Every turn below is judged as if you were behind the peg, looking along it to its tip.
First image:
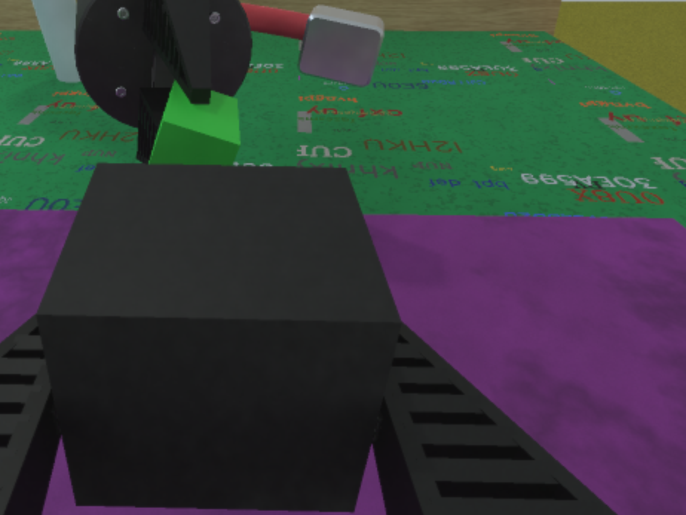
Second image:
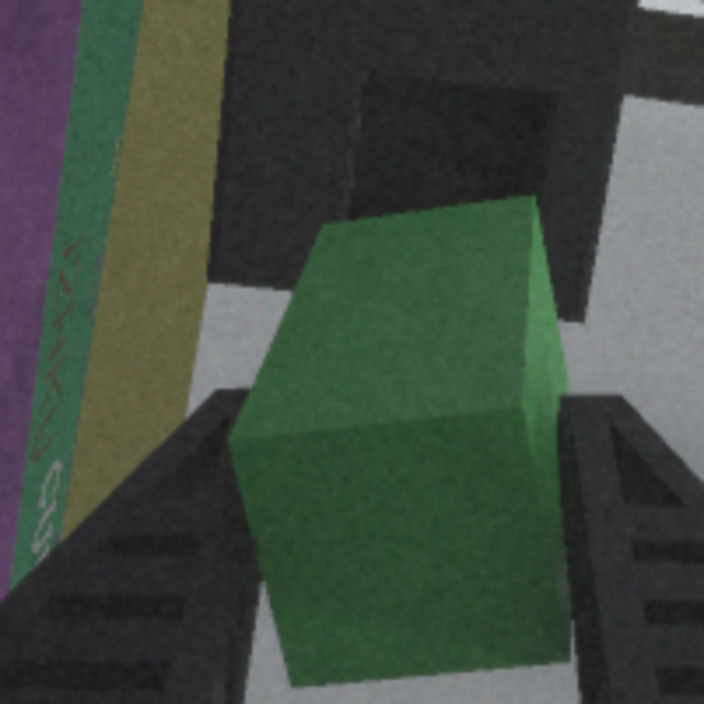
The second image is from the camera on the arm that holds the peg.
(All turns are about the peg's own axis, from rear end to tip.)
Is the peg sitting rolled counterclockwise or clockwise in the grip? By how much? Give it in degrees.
12 deg counterclockwise
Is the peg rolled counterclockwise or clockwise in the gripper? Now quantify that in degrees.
12 deg counterclockwise
